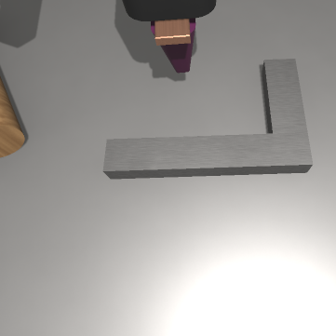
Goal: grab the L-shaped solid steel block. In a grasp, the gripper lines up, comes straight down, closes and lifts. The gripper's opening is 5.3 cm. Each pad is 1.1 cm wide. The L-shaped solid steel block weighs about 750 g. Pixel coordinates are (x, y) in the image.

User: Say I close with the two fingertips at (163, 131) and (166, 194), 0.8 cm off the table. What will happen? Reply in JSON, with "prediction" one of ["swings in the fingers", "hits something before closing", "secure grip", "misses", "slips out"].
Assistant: {"prediction": "swings in the fingers"}
